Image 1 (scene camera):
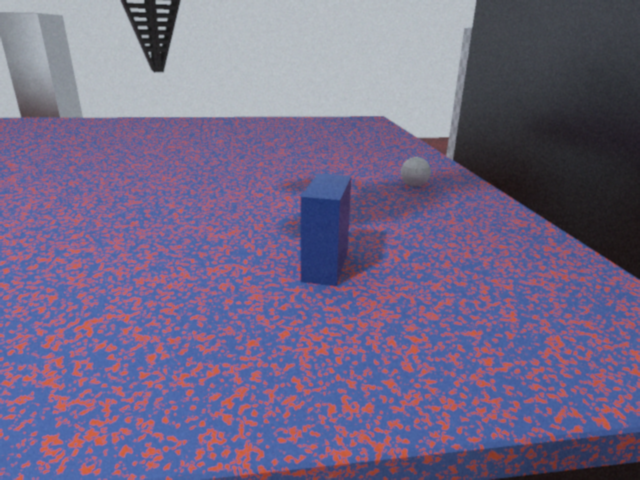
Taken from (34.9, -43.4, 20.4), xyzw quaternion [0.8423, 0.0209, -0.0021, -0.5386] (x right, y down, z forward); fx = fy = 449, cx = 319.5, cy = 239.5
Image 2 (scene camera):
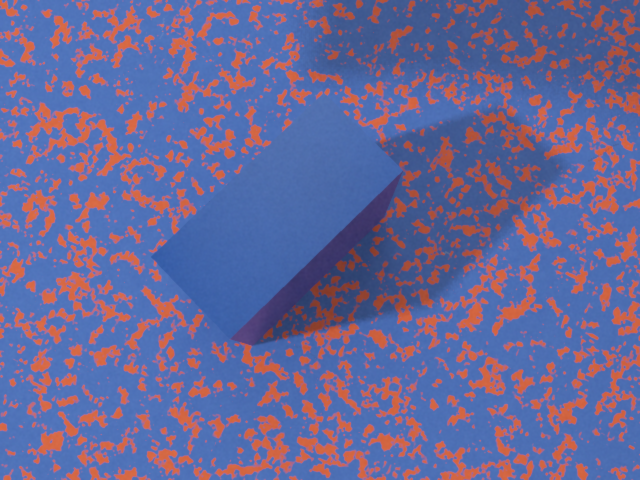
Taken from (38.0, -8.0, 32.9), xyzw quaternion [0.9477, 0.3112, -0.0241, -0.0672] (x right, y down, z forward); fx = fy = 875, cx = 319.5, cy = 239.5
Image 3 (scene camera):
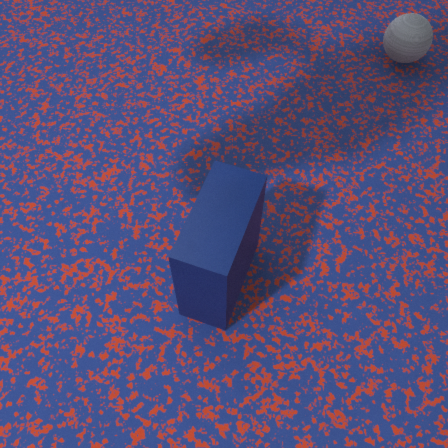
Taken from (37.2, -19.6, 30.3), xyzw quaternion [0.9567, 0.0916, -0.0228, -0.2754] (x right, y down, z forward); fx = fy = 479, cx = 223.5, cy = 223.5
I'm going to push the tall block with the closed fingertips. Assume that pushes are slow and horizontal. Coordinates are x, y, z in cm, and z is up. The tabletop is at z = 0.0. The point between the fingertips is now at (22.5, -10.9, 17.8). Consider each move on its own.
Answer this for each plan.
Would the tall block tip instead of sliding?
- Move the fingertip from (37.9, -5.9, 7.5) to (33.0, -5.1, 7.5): Yes.
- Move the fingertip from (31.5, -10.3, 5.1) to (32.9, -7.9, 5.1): No.
